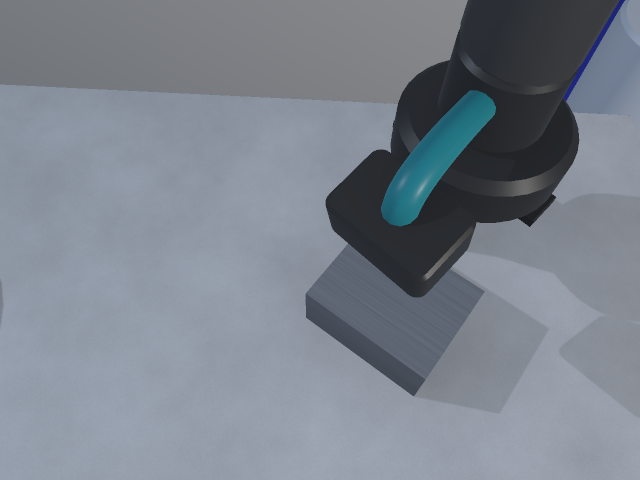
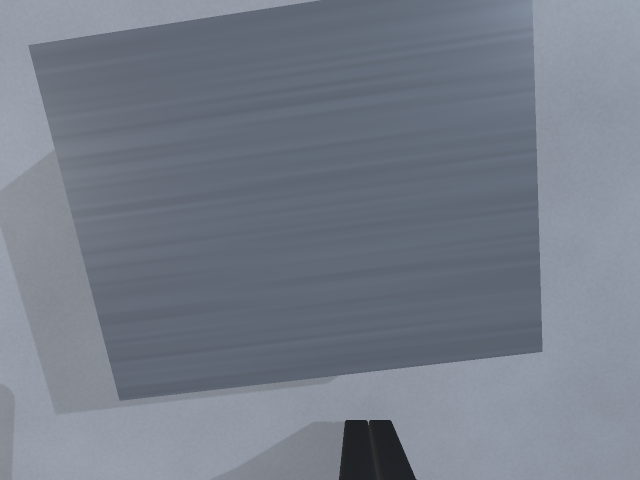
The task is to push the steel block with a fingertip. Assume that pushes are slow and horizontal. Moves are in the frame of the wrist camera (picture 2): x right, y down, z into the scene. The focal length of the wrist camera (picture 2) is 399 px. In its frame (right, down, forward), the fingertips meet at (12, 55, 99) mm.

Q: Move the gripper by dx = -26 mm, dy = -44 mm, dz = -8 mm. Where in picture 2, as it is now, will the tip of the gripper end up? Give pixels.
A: (255, 286)

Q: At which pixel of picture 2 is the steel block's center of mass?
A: (307, 198)

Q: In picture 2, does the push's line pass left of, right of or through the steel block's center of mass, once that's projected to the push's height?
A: Left of it

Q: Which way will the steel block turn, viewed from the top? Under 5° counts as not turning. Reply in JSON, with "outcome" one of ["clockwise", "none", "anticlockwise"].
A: {"outcome": "clockwise"}

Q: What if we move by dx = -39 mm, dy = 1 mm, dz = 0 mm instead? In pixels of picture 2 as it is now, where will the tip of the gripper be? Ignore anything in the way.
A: (212, 462)
